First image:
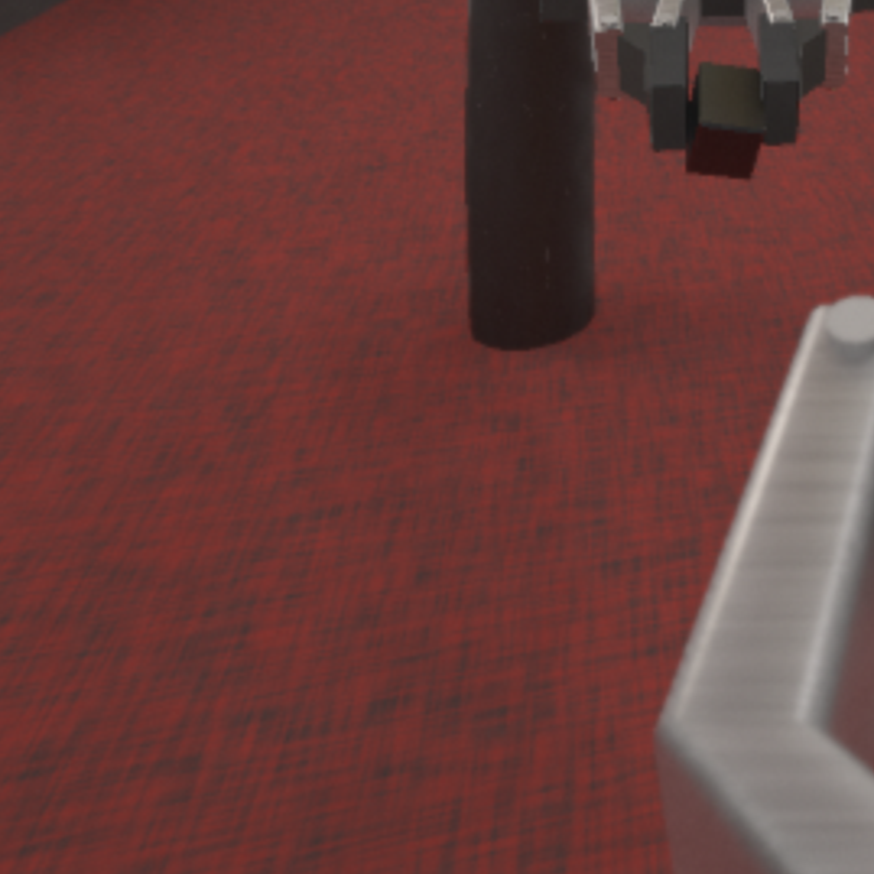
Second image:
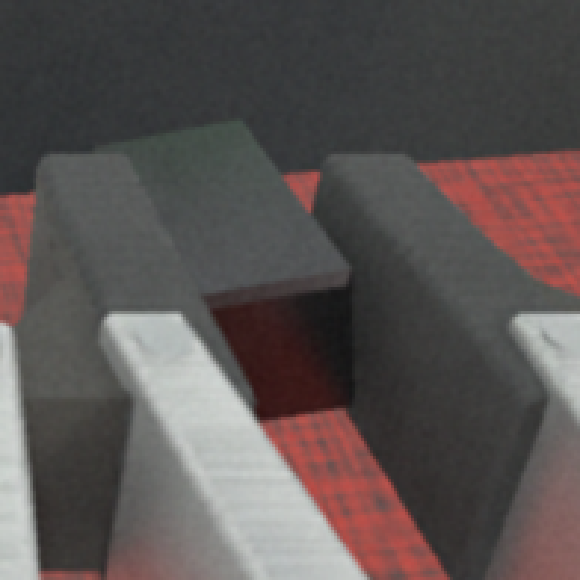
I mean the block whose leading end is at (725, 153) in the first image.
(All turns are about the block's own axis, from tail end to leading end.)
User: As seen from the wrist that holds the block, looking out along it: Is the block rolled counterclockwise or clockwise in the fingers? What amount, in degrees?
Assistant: 12.8° counterclockwise
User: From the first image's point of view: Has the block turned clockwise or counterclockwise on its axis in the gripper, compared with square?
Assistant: clockwise
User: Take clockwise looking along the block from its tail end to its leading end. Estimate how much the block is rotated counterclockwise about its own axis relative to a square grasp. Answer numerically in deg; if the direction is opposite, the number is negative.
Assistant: 12.8
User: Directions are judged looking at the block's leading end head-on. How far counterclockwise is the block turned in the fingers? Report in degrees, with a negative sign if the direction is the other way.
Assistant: -12.8
